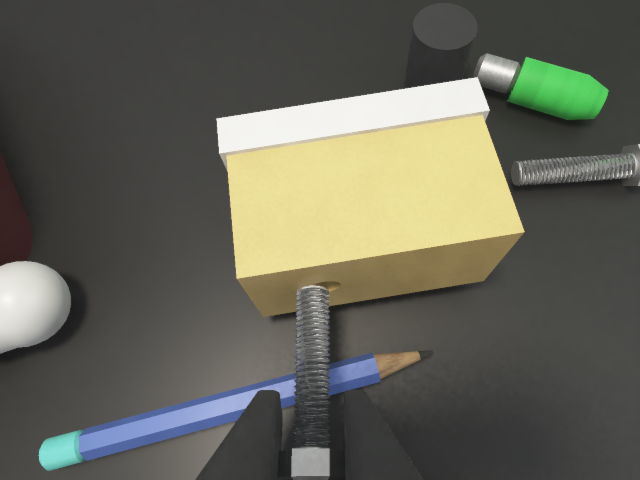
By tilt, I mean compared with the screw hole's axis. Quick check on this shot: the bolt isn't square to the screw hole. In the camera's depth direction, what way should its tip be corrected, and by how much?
Toward the camera, 5°
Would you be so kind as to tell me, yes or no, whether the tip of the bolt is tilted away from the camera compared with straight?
Yes
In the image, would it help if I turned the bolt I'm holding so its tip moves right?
No
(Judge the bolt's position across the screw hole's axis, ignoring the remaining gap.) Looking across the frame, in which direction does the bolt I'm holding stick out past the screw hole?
To the left.
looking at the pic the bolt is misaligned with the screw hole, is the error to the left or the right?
to the left
